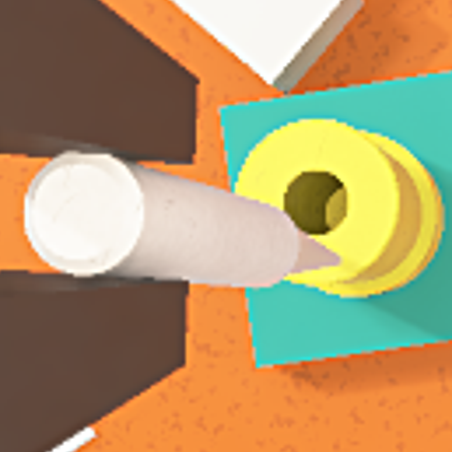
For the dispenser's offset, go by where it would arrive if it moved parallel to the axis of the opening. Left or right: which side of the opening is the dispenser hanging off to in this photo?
right

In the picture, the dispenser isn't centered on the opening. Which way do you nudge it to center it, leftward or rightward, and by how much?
Leftward, 2.5 mm

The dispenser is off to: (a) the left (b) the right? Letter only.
b

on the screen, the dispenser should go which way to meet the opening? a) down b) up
b

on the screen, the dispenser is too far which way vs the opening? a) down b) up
a

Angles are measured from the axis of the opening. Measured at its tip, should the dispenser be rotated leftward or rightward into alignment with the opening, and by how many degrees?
Leftward, 3.8°

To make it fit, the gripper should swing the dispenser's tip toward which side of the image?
Left

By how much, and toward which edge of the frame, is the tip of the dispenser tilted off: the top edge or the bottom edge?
1.7° toward the bottom edge

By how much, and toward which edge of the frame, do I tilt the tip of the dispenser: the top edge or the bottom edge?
1.7° toward the top edge

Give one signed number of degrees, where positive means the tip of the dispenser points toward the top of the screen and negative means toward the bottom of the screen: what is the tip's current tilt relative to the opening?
-1.7
